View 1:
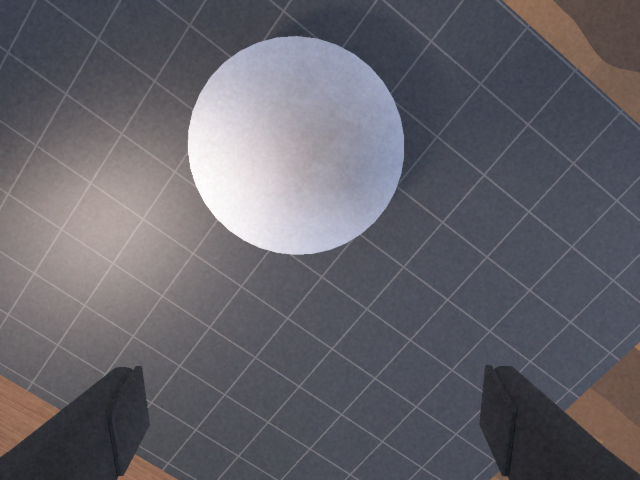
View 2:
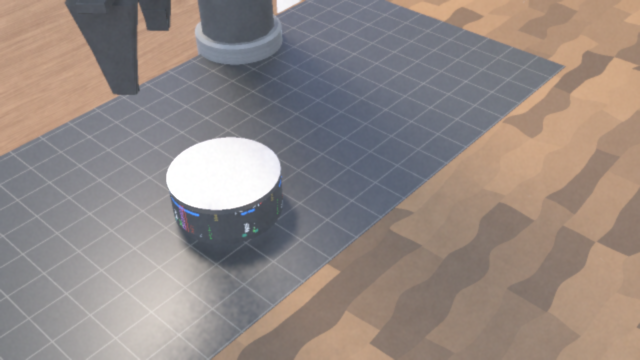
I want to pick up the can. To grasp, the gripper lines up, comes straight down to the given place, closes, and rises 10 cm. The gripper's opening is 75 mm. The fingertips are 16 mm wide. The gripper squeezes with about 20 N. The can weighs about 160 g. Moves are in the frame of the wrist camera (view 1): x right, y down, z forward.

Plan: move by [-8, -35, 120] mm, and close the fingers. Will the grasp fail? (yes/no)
yes
